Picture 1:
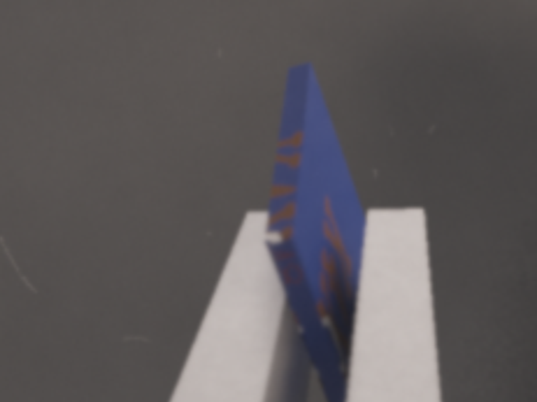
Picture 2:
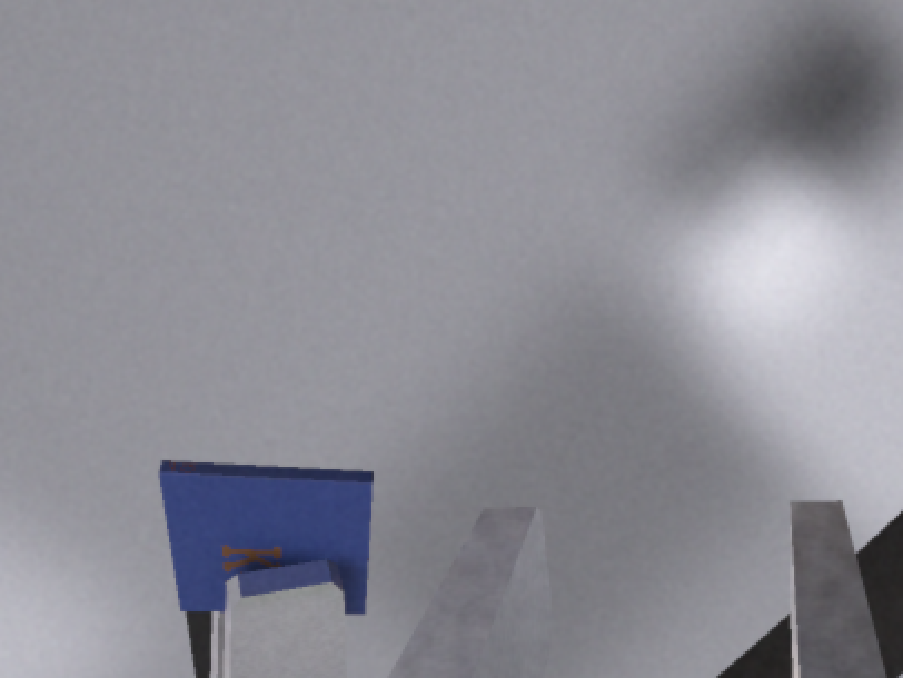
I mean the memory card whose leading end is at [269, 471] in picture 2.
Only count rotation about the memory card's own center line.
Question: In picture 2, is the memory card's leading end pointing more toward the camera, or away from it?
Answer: Toward

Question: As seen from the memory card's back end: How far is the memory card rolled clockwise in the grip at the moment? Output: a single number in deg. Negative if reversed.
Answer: -14

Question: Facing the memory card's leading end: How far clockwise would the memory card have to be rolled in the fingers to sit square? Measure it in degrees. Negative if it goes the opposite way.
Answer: -14
